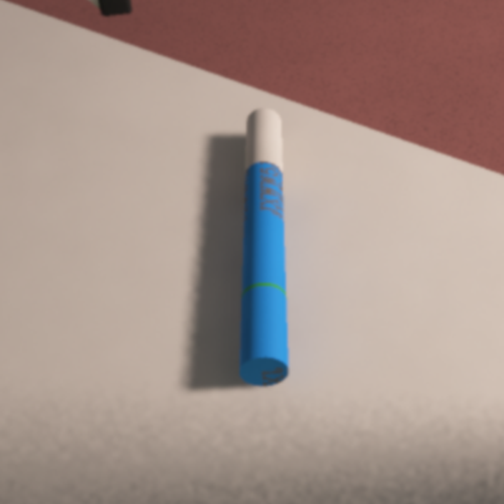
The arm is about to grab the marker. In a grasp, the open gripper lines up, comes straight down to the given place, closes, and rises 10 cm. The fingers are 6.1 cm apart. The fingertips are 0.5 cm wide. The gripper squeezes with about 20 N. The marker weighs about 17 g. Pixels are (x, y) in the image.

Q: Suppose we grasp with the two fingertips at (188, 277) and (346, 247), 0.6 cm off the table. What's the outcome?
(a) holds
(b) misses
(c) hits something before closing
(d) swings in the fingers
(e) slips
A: a
